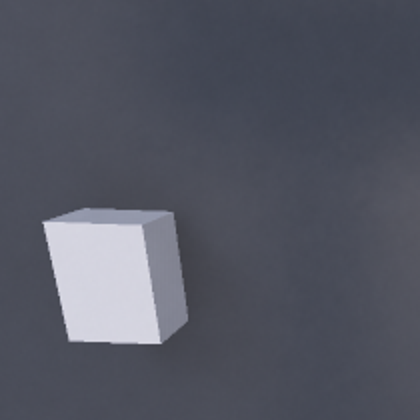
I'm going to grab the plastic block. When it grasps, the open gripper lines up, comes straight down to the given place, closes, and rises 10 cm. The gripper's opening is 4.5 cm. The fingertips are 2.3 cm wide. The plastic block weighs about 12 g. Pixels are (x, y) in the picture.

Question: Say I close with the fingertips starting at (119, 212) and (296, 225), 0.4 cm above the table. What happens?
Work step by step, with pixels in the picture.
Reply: Way in: a finger hits the plastic block at (76, 222).
Answer: A finger hits the plastic block on the way in.
